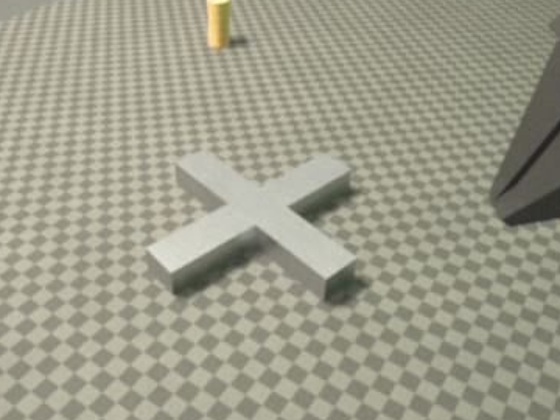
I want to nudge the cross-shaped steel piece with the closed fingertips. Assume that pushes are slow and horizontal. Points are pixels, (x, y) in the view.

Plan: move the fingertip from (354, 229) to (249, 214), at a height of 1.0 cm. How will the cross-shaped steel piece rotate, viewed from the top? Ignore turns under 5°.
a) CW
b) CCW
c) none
c
